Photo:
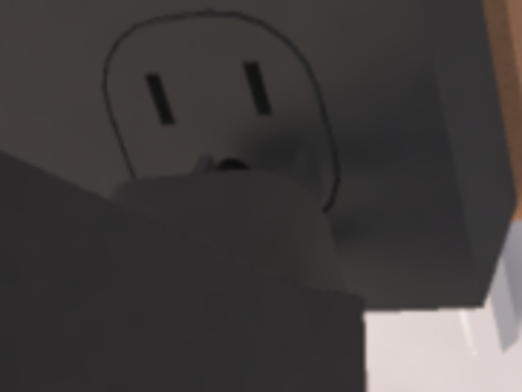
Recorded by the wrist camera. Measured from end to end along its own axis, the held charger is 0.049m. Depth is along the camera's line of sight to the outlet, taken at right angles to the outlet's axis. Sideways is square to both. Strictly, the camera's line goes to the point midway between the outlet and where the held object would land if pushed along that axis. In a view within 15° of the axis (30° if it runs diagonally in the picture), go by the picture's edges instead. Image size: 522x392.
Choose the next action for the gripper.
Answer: Tilt the held charger's rear end 3° to the left, pivoting on its tip. Shift the held charger 10.2 mm to the left and 3.4 mm toward the viewer. Then push it straight in.
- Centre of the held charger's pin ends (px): (274, 207)
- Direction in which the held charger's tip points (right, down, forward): [0.24, -0.66, 0.71]
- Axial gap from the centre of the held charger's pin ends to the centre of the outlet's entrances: 1.7 mm
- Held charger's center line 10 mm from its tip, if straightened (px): (248, 252)
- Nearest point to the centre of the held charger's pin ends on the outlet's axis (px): (215, 140)
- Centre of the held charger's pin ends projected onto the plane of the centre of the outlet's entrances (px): (279, 200)
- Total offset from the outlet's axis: 10.8 mm
